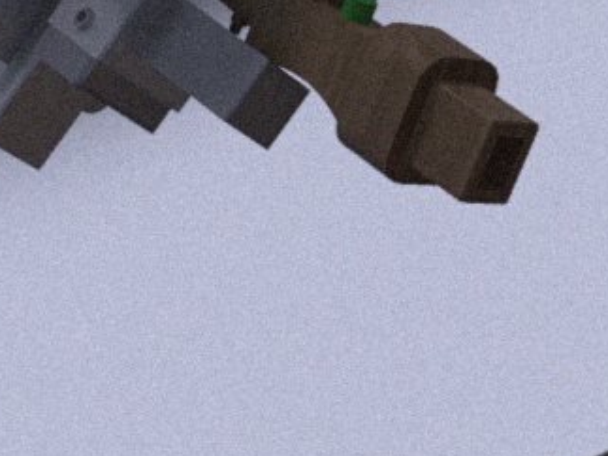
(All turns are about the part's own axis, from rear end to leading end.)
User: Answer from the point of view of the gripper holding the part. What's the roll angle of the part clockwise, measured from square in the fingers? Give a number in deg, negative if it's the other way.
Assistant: 21
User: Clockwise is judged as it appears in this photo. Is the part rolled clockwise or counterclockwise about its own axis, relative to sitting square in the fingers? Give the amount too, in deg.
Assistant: 21° counterclockwise
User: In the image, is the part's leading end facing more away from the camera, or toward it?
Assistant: Toward
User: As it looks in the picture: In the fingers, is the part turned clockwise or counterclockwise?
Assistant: Counterclockwise
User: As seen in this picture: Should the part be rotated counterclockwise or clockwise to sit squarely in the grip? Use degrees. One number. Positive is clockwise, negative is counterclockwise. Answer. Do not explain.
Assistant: 21
